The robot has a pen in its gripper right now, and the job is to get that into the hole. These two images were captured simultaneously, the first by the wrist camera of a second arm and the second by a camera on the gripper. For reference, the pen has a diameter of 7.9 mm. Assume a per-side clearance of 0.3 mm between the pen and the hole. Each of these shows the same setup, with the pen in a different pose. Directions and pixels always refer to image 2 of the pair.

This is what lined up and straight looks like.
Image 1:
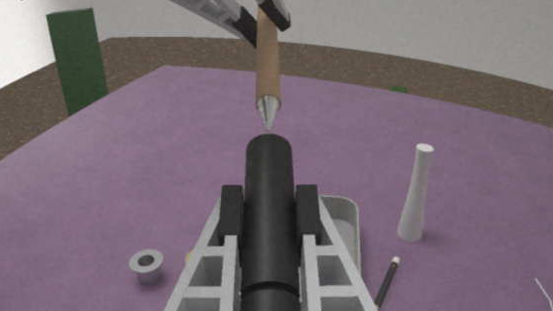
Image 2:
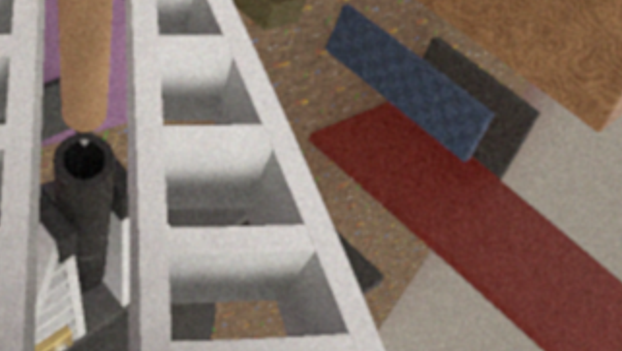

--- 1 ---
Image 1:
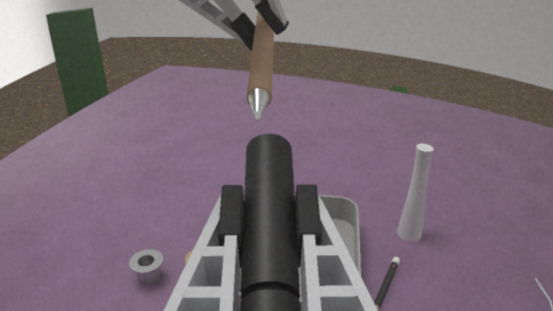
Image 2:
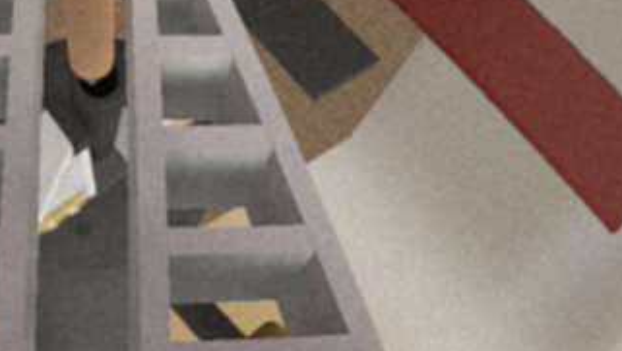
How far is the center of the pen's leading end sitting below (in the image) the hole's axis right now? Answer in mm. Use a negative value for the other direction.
+3.2

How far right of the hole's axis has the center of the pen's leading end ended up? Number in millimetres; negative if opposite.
-1.7

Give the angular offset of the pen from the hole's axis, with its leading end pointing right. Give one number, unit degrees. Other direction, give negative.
+1

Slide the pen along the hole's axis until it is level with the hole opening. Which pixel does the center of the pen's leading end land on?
(91, 93)
